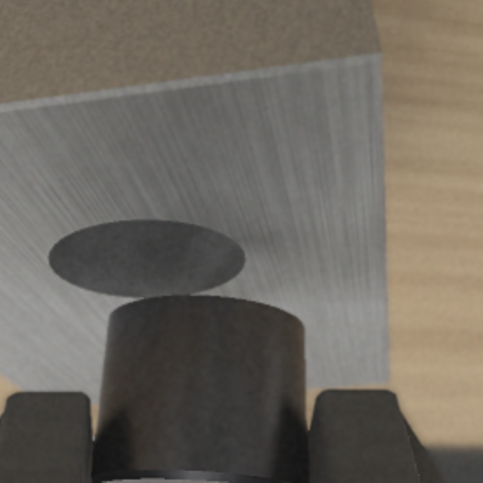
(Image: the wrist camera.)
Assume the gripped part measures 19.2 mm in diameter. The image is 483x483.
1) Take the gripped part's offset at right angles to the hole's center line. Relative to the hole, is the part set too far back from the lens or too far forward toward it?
Too far back from the lens, 2 mm.
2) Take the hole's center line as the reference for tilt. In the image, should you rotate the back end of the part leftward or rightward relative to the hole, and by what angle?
Rightward, 4°
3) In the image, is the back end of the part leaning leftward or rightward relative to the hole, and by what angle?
Leftward, 4°
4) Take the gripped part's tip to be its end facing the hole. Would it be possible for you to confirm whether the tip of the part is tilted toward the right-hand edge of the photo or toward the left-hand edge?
It is tilted toward the right-hand edge.
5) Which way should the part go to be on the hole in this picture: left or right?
left
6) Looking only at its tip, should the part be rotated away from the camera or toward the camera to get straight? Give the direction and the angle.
Away from the camera, 2°
